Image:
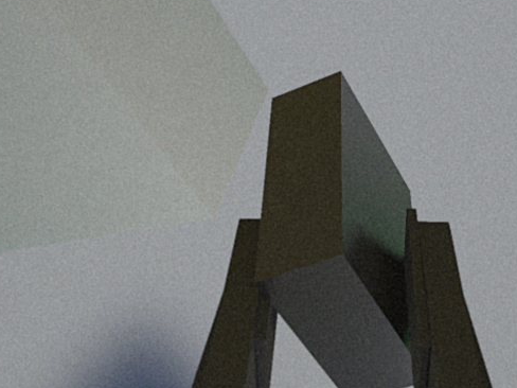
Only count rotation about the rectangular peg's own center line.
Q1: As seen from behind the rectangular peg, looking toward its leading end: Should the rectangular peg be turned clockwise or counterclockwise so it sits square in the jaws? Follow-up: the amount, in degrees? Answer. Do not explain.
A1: Clockwise, 26°
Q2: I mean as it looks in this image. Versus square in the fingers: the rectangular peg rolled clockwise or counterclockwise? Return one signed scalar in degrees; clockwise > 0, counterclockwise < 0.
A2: -26
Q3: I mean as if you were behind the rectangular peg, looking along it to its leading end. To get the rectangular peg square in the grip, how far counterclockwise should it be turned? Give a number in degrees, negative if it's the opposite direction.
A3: -26
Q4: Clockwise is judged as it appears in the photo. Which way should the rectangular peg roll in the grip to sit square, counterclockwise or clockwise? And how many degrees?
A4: Clockwise, 26°
